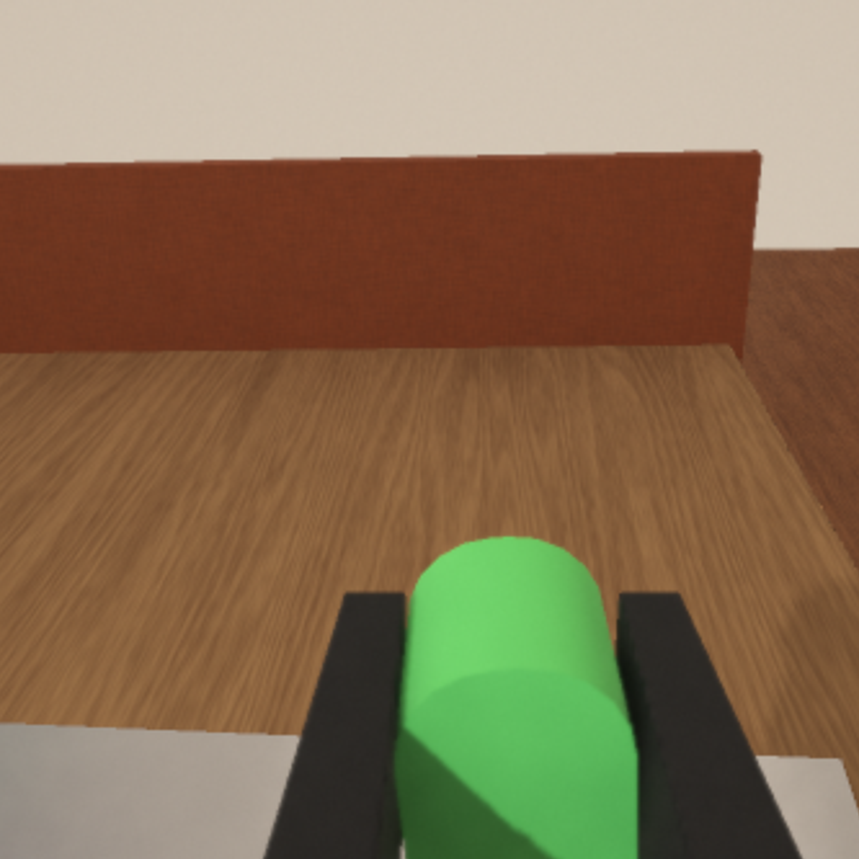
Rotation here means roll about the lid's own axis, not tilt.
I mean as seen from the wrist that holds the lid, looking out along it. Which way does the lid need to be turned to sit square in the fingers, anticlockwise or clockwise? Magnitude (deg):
4° clockwise
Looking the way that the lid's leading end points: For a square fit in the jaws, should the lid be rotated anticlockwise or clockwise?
Clockwise
